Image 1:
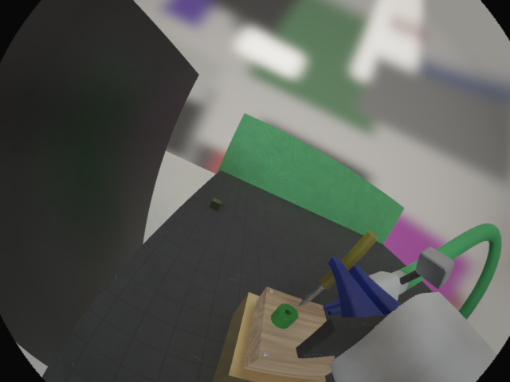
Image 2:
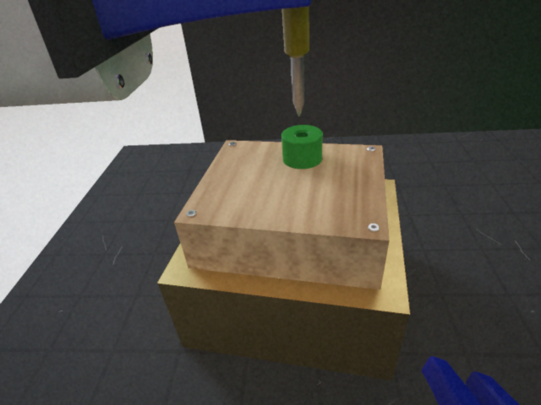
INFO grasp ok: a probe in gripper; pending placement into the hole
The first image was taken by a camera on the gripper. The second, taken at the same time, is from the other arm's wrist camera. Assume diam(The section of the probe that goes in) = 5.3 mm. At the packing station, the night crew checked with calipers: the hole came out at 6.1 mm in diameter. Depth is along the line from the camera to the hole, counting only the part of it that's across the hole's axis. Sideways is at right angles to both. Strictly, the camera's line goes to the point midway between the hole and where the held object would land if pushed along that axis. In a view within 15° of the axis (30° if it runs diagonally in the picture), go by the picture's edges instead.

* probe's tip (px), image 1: (298, 306)
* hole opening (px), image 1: (288, 311)
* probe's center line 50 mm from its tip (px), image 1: (343, 266)
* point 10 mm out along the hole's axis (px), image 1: (295, 305)
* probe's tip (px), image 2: (299, 116)
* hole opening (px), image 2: (301, 133)
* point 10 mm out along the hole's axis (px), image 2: (301, 113)
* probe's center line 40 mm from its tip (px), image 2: (296, 25)
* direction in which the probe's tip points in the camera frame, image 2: [0.09, 0.66, 0.74]
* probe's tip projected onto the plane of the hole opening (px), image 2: (299, 136)
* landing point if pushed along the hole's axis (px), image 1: (291, 313)
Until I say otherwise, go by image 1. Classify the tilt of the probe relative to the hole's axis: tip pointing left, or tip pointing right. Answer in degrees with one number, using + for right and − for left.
-9
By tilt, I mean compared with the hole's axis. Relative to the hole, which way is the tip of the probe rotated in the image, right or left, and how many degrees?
Left, 9 degrees
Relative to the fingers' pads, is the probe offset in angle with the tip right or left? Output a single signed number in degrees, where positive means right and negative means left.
-14
